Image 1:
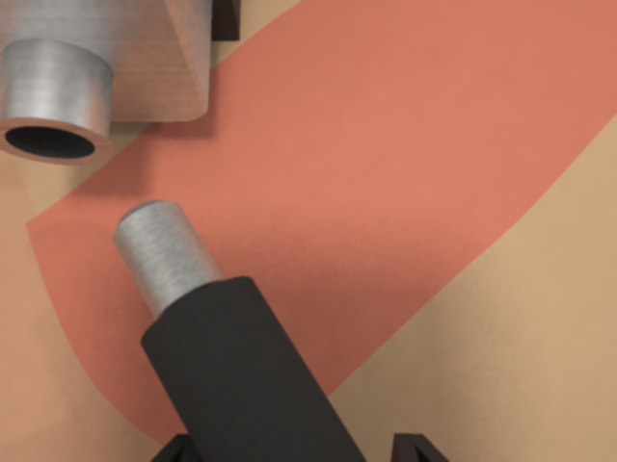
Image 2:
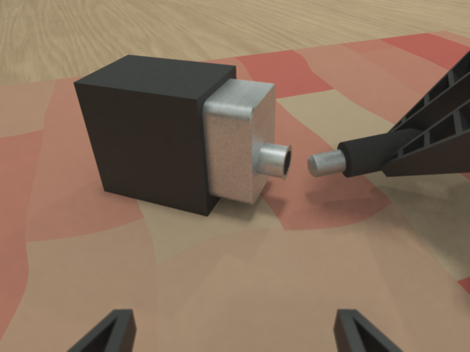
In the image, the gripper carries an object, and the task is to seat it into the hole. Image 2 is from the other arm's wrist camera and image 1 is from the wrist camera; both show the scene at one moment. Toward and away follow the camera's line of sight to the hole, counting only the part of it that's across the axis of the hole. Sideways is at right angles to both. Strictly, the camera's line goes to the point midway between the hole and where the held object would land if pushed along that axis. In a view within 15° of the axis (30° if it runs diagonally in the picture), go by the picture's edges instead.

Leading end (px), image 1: x=142, y=215
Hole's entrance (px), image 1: x=51, y=143
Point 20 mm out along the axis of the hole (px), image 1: x=31, y=321
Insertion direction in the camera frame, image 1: [0.00, -0.97, 0.25]
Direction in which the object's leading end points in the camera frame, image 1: [-0.54, -0.79, 0.29]
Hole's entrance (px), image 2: x=287, y=162
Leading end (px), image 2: x=309, y=167
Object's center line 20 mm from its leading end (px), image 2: x=358, y=157
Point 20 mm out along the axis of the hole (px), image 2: x=342, y=173
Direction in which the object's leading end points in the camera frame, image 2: [-0.98, 0.20, -0.08]
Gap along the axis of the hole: 7 mm
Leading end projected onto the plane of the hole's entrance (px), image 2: x=292, y=163
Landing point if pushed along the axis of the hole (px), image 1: x=146, y=162

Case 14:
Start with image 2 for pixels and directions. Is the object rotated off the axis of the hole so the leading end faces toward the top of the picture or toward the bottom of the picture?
Down

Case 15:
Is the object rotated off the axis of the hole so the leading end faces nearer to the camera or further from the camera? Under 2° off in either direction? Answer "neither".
Nearer

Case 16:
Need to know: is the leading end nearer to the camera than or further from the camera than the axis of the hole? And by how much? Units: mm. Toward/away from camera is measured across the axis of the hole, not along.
11 mm further

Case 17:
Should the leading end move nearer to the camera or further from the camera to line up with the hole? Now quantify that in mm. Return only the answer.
11 mm nearer

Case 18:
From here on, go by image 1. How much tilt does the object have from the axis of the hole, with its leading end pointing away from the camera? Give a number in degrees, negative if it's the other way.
18

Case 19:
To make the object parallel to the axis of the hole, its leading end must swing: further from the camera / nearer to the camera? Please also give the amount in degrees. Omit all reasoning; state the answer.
18° nearer
